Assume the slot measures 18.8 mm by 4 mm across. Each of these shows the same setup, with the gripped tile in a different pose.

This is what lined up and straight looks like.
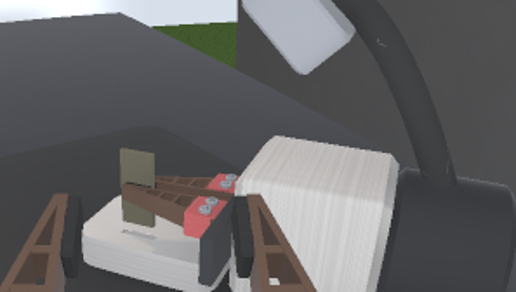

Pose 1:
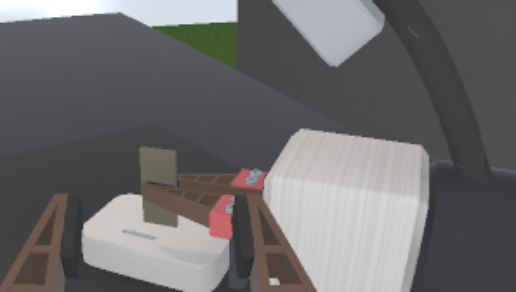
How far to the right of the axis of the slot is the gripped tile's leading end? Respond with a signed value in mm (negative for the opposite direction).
11.0
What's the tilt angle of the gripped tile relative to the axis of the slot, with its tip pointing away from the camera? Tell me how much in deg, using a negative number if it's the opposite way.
1

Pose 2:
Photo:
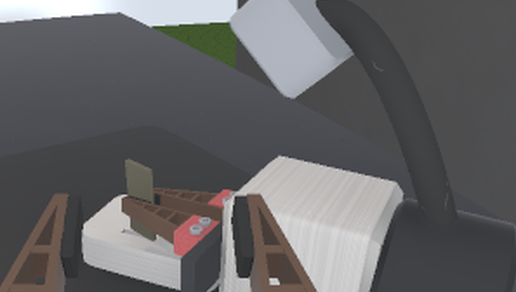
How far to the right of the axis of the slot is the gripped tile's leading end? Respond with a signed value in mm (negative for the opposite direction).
2.2
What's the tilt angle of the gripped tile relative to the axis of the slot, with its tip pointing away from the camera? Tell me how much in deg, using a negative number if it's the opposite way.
1

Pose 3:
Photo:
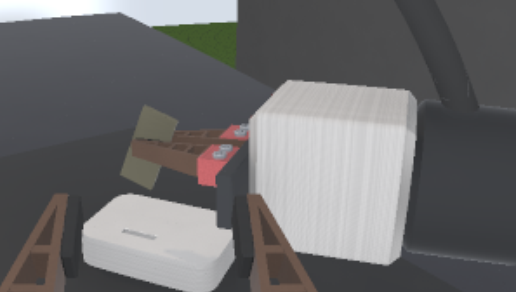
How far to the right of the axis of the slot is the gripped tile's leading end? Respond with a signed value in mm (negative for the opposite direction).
-0.7
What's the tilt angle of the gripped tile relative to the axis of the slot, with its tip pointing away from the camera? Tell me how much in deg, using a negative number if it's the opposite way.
9

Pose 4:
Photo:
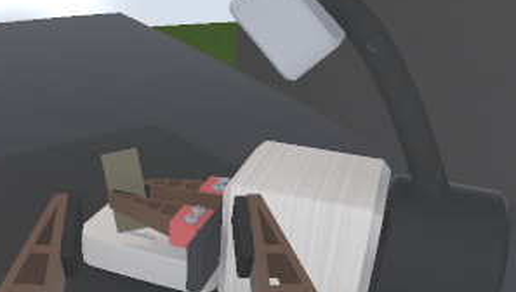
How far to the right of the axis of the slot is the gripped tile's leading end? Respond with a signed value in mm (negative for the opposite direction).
-1.9
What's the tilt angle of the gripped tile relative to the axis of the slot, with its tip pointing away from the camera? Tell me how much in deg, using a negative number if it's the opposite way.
-14

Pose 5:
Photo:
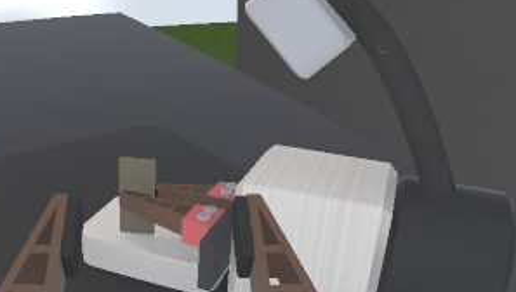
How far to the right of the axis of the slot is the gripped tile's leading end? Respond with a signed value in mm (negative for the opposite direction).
-0.9
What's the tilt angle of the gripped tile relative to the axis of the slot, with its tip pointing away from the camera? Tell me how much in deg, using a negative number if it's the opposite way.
-3

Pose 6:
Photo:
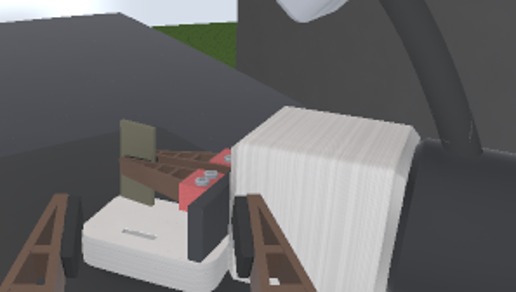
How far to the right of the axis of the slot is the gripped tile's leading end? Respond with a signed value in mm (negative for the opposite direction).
-0.3
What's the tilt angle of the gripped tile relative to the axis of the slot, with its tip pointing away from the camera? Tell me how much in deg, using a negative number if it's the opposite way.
3

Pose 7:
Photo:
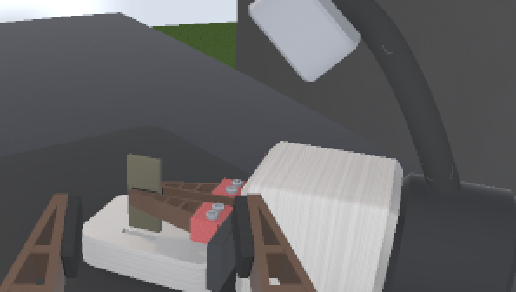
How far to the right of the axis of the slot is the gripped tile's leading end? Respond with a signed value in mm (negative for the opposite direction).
3.0
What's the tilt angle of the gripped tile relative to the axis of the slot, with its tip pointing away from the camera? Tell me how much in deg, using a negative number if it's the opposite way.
0
